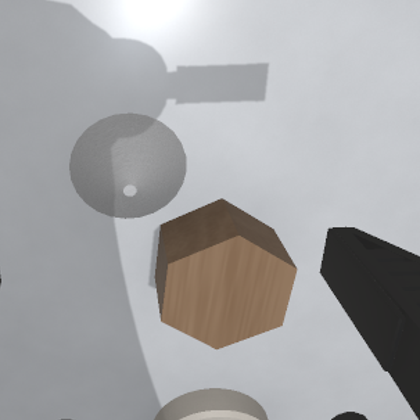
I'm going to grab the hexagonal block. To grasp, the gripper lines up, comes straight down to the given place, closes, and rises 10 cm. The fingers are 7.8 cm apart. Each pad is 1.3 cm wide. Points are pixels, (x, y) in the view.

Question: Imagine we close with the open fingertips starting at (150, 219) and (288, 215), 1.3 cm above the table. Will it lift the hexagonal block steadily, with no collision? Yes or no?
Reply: No
